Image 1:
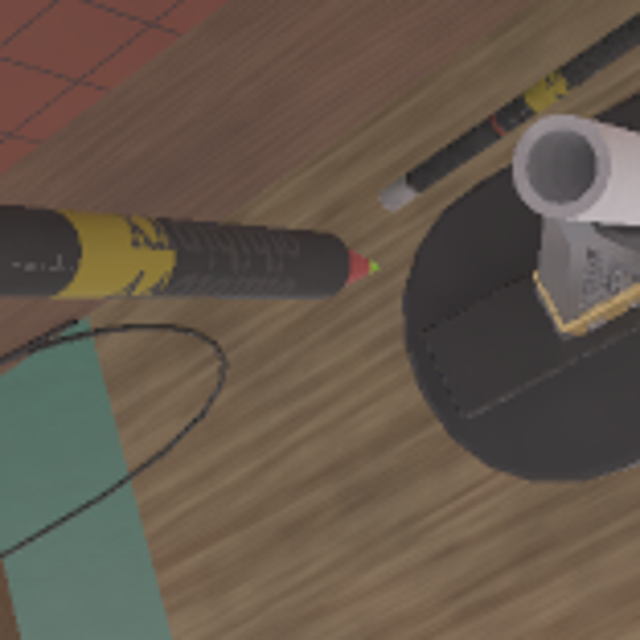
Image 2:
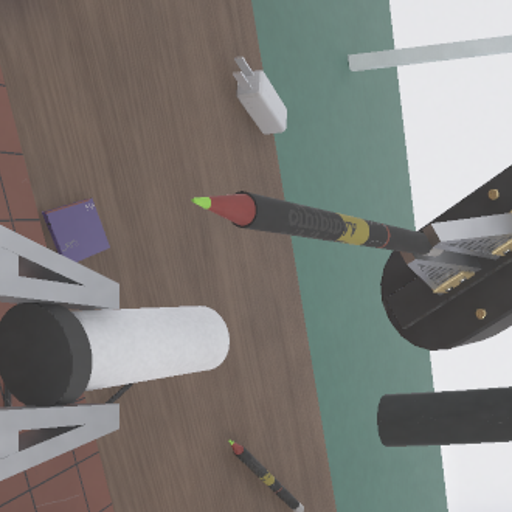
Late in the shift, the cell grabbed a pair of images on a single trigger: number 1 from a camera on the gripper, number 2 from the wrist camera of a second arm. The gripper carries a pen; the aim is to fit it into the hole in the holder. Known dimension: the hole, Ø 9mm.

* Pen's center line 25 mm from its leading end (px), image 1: (274, 263)
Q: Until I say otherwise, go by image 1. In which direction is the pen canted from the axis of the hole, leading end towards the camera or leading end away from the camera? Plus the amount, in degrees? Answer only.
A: 0 degrees
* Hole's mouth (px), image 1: (561, 166)
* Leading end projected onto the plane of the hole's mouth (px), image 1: (381, 267)
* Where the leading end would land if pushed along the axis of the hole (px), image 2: (186, 199)
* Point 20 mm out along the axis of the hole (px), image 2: (268, 331)
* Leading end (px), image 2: (193, 200)
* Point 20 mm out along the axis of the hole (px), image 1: (499, 155)
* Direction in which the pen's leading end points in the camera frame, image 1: [0.32, 0.02, 0.95]
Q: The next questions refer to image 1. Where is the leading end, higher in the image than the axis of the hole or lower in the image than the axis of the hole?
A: Lower
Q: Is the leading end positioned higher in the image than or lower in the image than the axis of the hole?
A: Lower
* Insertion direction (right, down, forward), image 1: [0.32, 0.01, 0.95]
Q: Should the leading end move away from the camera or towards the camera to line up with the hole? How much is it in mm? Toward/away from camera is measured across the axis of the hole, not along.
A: 22.6 mm towards
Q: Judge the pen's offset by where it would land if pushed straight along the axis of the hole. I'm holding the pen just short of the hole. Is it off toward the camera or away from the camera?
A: It's off away from the camera.
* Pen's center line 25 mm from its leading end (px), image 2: (273, 215)
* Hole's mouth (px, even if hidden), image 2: (203, 338)
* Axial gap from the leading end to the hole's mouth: 1.6 mm
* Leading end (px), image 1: (375, 267)
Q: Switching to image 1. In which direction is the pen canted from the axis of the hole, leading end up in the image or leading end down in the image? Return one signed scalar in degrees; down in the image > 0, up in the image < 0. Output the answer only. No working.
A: 1
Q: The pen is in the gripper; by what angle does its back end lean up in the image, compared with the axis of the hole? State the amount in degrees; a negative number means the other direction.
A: 1
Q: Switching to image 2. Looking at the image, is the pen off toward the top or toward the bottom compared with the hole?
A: It's off toward the top of the image.
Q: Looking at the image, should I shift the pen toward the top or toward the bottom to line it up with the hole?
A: Shift it toward the bottom of the image.
